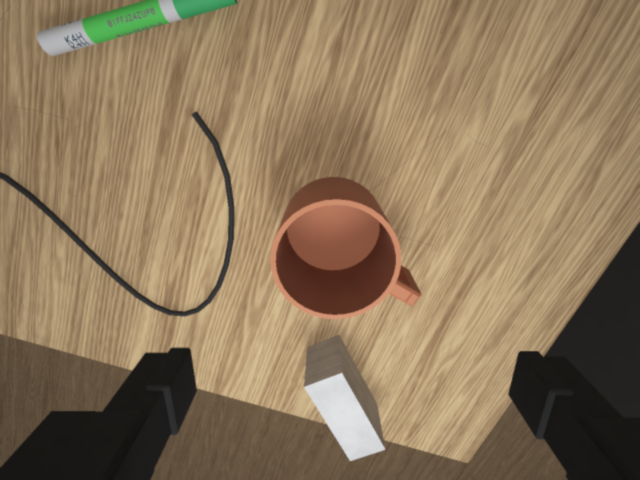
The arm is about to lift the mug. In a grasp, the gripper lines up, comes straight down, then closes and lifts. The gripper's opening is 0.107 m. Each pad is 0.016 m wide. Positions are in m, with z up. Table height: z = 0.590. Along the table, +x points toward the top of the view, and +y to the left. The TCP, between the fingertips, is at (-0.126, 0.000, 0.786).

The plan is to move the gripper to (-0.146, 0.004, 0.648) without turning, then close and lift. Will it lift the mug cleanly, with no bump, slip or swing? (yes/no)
yes

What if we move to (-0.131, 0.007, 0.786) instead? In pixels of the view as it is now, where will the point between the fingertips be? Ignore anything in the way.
(331, 382)

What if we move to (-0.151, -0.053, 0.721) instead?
(442, 324)
